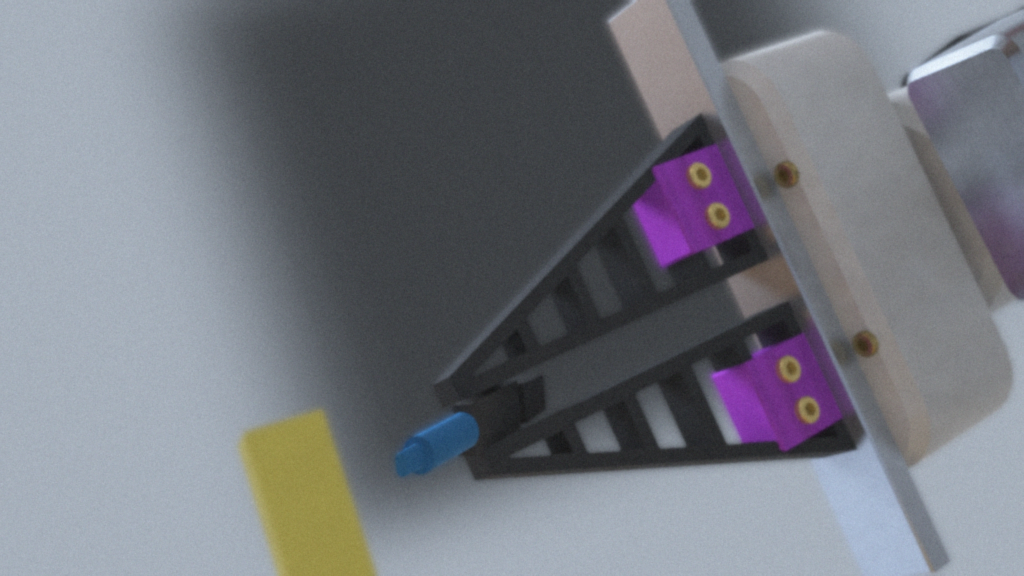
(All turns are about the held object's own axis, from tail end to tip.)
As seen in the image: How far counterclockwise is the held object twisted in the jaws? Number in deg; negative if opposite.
-21
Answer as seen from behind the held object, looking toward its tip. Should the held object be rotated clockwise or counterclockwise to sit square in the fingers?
Clockwise
